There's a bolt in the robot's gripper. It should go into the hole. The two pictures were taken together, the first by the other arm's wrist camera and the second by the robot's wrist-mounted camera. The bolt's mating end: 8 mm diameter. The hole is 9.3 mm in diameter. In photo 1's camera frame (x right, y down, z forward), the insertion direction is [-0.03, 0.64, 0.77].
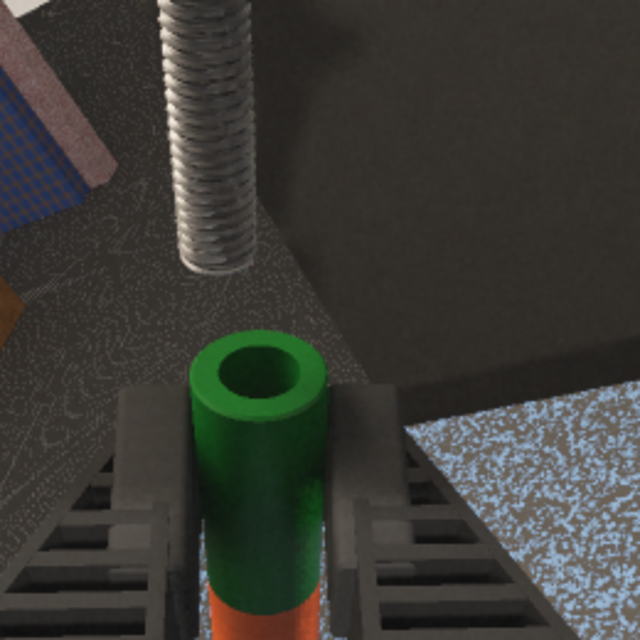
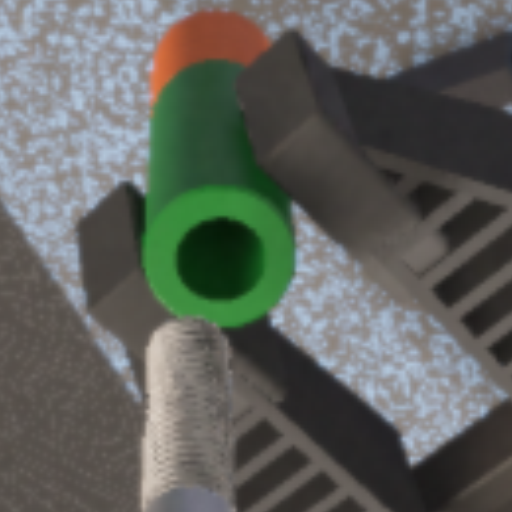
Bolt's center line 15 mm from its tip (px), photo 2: (189, 435)
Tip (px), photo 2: (189, 351)
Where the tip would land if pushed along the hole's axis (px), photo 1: (224, 368)
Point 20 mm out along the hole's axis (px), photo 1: (255, 210)
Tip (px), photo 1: (218, 255)
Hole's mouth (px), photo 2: (220, 260)
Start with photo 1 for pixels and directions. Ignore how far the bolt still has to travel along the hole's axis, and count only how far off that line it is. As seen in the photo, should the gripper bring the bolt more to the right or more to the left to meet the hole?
It should bring it more to the right.
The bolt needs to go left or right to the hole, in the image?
Right
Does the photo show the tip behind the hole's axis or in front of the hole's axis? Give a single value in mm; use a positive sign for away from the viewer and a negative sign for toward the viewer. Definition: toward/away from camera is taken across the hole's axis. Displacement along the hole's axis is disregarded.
+1
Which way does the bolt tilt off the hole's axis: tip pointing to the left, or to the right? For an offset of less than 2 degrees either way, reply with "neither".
neither
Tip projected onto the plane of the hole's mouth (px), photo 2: (189, 280)
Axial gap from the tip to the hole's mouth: 15 mm
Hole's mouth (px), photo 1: (259, 371)
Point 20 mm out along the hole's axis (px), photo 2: (223, 358)
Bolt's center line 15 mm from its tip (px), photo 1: (210, 111)
